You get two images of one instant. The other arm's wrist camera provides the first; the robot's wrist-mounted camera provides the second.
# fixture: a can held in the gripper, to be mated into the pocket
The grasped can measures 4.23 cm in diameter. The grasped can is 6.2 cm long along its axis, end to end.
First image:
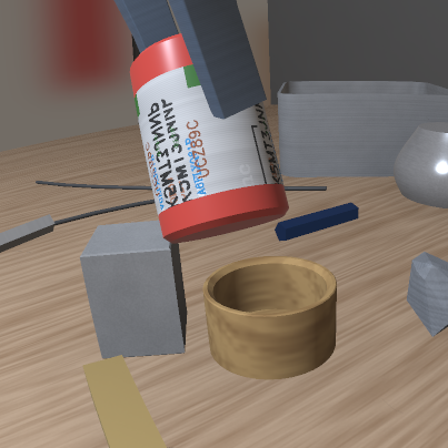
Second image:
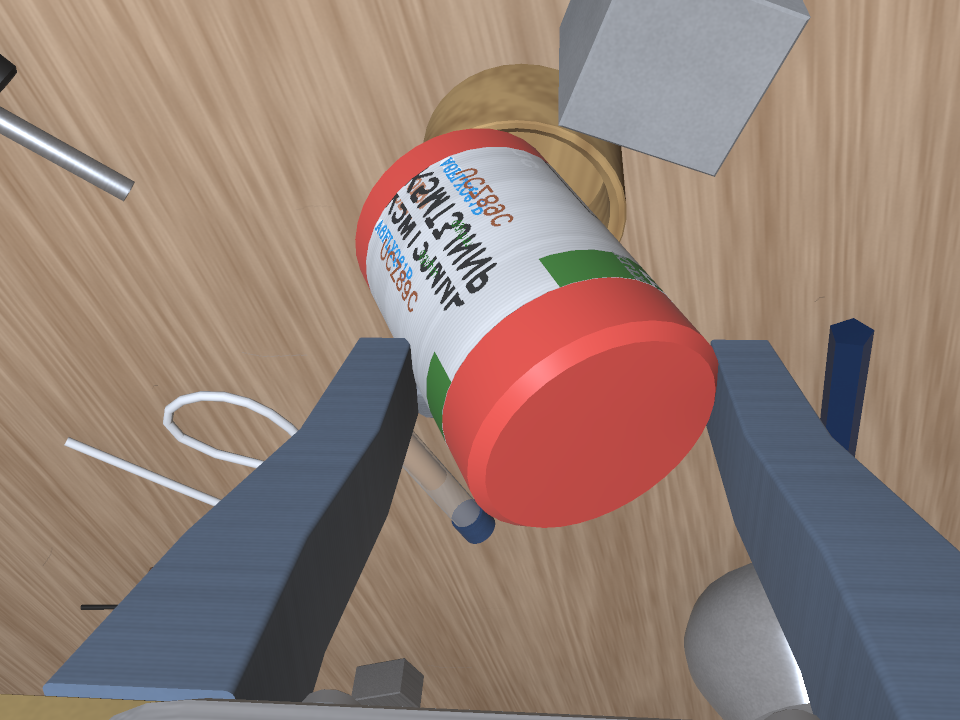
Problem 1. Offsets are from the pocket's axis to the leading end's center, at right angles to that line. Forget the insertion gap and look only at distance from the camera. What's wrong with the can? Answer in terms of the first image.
Too close to the camera.

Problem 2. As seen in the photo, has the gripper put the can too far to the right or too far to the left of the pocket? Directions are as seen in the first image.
It has put it too far to the left.

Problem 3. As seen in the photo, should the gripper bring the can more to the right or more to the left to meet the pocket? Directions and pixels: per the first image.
It should bring it more to the right.

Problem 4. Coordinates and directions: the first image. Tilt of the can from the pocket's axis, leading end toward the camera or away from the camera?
Toward

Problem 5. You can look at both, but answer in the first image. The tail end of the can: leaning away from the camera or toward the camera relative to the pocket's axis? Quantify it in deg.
Away, 24 degrees

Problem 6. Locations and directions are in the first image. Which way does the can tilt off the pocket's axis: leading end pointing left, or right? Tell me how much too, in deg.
Right, 10 degrees

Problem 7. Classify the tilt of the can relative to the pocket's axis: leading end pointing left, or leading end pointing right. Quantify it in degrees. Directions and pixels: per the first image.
Right, 10 degrees
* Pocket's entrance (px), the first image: [269, 282]
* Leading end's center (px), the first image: [227, 229]
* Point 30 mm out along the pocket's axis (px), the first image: [266, 207]
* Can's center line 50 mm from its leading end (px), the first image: [195, 87]
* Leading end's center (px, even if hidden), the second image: [456, 222]
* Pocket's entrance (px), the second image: [517, 219]
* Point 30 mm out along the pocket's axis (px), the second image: [511, 301]
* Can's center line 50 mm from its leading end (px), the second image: [567, 388]
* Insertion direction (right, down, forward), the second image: [0.07, -0.70, 0.71]
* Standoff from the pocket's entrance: 28.8 mm
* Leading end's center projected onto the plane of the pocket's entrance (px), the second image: [467, 146]
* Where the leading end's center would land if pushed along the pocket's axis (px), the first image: [234, 306]

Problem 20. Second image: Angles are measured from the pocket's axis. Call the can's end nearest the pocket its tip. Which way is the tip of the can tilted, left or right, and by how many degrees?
Left, 26 degrees
